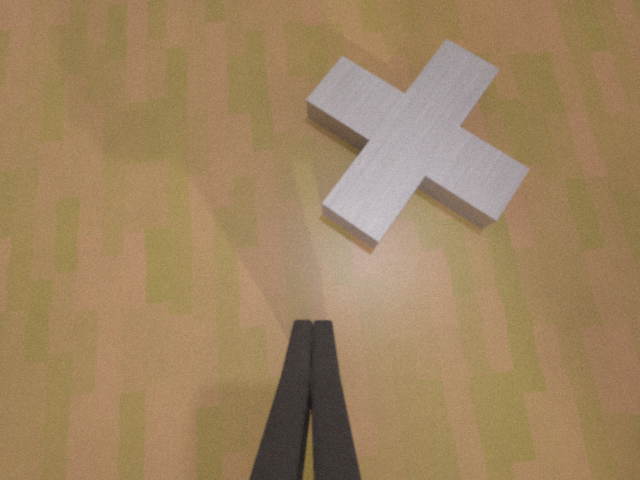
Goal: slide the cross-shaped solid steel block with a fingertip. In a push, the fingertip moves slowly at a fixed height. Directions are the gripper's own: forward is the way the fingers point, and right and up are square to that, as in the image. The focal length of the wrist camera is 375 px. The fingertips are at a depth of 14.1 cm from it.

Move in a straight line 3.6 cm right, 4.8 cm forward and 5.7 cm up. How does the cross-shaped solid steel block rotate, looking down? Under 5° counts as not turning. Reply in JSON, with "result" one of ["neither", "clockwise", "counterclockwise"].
{"result": "neither"}

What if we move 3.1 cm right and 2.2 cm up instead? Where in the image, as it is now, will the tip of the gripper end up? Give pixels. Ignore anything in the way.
(401, 293)

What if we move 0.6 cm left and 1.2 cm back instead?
(293, 363)

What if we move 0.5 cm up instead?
(313, 331)
